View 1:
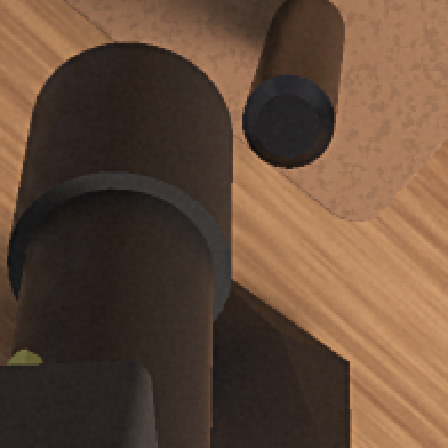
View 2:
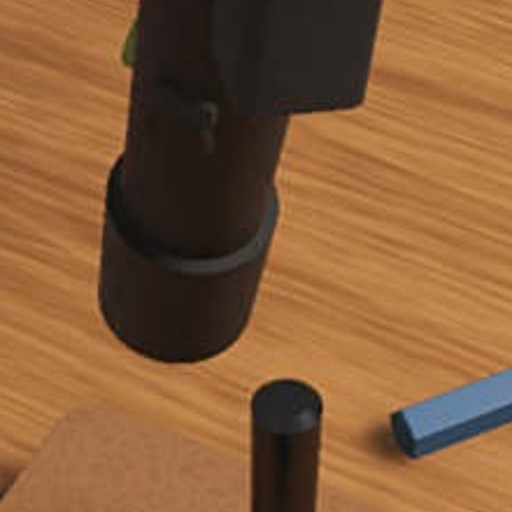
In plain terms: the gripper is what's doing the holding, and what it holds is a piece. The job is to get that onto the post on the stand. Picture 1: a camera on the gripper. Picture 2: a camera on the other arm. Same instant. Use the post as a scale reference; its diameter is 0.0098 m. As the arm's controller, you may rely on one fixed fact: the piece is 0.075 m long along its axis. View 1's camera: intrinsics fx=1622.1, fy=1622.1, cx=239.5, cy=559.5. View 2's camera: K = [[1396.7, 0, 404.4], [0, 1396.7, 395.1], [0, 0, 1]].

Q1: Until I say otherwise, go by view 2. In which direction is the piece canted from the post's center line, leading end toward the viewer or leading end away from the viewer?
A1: away

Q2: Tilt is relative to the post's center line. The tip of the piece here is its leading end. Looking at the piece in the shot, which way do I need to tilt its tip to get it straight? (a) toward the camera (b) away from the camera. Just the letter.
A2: a

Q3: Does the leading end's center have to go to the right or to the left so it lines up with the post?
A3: right

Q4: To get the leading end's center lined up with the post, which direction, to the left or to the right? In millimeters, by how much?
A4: 14.0 mm right
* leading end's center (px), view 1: (132, 134)
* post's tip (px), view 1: (287, 126)
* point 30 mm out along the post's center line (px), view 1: (269, 213)
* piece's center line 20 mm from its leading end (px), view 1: (121, 257)
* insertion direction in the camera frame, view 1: [0.08, -0.49, 0.87]
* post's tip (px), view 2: (287, 397)
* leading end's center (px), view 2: (175, 297)
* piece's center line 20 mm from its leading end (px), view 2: (191, 208)
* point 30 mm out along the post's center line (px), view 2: (292, 234)
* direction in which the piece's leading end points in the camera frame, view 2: [-0.23, 0.43, 0.87]
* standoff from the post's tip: 18.5 mm
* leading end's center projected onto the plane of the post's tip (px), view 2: (181, 393)
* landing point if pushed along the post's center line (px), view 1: (156, 88)

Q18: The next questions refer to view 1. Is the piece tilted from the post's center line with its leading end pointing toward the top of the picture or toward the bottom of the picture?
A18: up

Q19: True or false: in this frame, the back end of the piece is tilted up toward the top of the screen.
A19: False

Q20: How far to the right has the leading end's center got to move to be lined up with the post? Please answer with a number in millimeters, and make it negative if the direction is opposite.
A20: 13.6

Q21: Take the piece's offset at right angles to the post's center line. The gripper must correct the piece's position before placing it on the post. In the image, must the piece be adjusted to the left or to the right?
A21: To the right
